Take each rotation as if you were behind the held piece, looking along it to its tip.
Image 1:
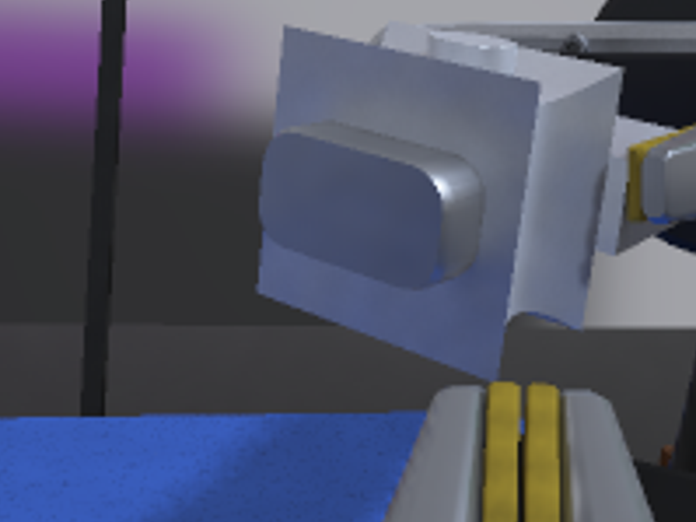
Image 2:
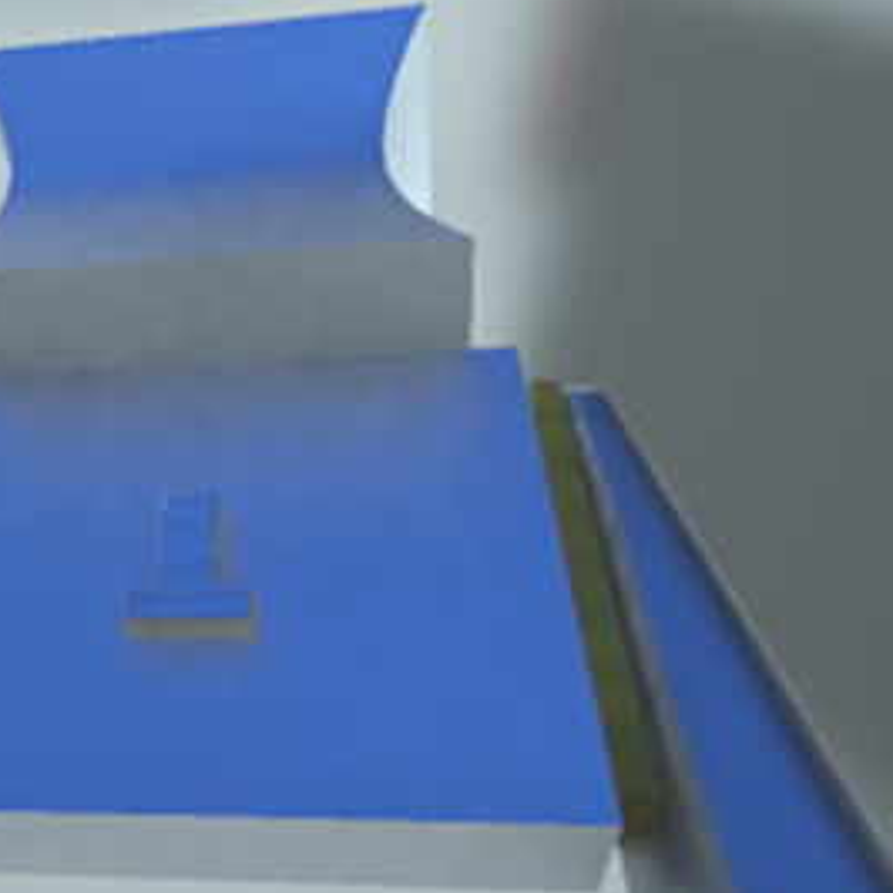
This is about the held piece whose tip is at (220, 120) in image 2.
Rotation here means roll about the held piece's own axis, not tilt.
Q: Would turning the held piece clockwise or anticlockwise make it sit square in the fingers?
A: Clockwise
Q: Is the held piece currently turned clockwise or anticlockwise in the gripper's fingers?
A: Anticlockwise
